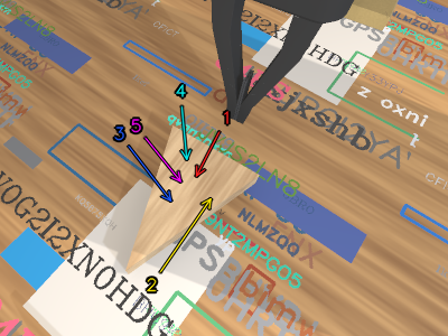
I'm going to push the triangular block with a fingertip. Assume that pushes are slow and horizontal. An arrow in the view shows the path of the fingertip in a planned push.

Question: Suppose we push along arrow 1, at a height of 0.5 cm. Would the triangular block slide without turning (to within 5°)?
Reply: Yes.
